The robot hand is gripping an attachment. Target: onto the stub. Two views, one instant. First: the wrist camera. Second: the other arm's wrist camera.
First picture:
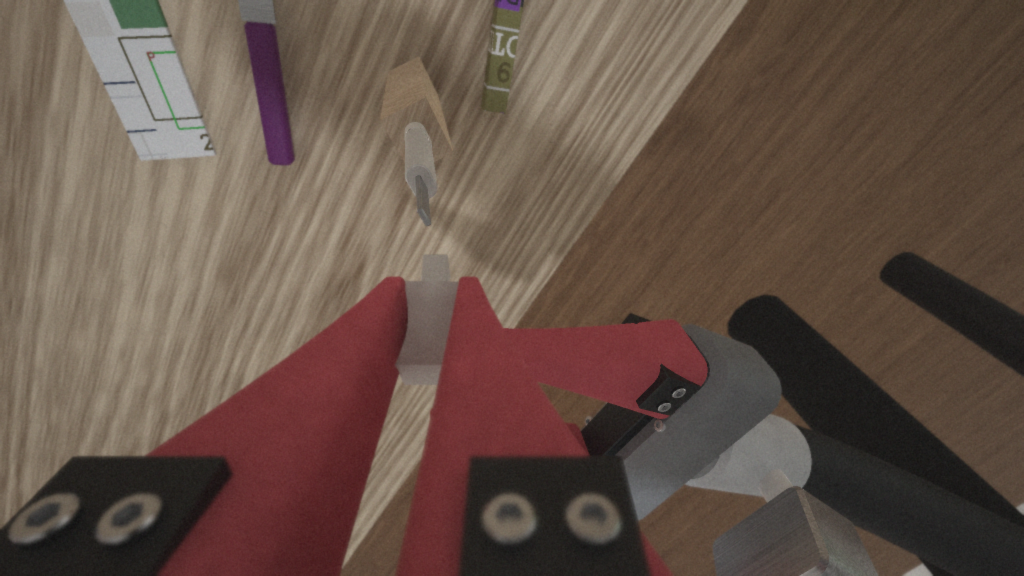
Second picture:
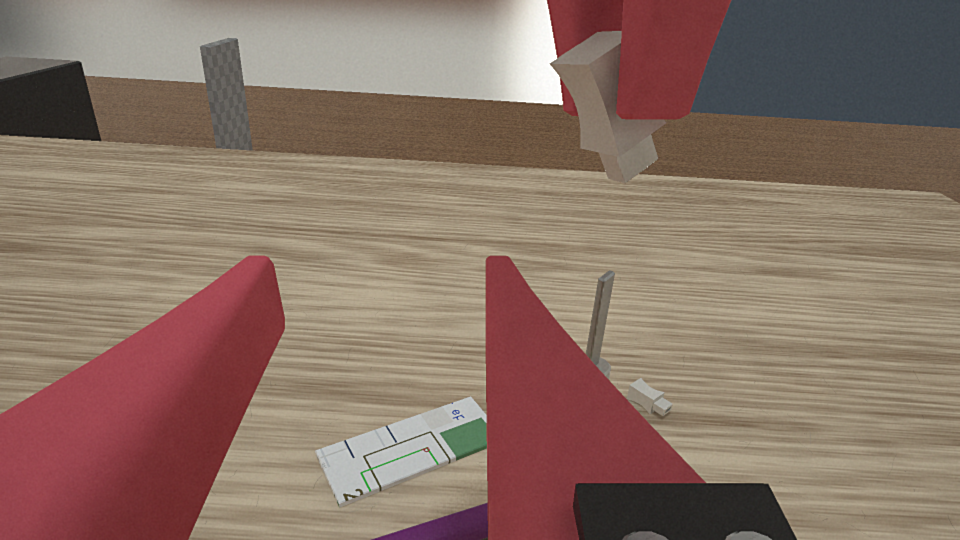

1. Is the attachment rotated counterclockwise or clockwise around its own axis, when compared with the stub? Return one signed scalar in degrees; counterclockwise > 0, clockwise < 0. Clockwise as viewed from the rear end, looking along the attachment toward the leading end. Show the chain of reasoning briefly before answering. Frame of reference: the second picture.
Across its leading end, its midline runs from (616, 182) to (649, 157)
Matched to the stub, that would run from (623, 182) to (642, 156)
So it's rolled about 23° clockwise
Answer: -23
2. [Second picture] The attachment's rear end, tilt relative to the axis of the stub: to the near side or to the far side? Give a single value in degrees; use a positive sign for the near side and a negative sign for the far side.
14
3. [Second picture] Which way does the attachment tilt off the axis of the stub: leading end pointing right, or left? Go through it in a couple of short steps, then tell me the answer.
Leading end at (633, 169)
20 mm back along its center line: (606, 89)
If it were straight, that would be at (649, 78)
The difference has a component of 40.2 px left
At about 4.85 px/mm, that's 40.2 / 4.85 = 8.3 mm
Its rear end leans asin(8.3 / 20) = 25° that way, so its leading end points right
Answer: right
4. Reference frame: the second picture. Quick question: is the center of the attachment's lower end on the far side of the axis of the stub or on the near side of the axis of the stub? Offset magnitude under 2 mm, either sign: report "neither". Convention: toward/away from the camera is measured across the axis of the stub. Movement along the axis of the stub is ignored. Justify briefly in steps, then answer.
The second picture: leading end at (633, 169), stub at (607, 274)
The first picture: leading end at (437, 265), stub at (424, 218)
Let g be the gap along the axis, d the offset away from the second picture's camera, and s the offset to the right in the second picture
s ≈ 1.7 mm
In the second picture it looks 24.5 mm out along the axis: 0.89 g + 0.45 d = 24.5
In the first picture it looks 12.0 mm out along the axis: 0.43 g - 0.62 d - 0.66 s = 12.0
Solving: g = 28.3 mm, d = -1.5 mm
Answer: neither
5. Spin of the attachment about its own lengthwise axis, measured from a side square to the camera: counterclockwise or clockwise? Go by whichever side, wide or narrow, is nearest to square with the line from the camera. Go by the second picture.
counterclockwise
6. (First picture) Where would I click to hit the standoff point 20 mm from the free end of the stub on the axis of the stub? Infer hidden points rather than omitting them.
(426, 250)
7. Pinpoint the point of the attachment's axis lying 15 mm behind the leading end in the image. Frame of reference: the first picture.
(433, 318)
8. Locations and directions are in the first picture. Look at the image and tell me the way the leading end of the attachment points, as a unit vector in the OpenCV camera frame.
[-0.02, -0.87, 0.49]
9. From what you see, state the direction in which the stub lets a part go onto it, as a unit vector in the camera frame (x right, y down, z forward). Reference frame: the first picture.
[-0.19, -0.55, 0.81]
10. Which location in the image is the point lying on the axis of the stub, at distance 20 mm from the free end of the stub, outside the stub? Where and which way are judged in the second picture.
(619, 200)
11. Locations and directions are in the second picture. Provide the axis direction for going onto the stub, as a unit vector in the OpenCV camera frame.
[-0.05, 0.88, 0.47]
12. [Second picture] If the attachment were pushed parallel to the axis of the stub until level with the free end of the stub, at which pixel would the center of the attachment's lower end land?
(613, 278)
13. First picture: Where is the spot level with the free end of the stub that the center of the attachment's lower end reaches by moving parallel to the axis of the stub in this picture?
(432, 217)
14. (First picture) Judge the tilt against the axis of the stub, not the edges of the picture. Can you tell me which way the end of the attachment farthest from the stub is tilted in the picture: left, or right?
Left
